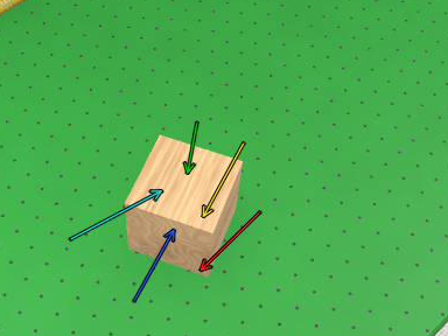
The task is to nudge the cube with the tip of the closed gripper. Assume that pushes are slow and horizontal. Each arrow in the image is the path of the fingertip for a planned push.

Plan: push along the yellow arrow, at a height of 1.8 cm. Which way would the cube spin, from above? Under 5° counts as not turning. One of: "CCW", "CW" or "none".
CW
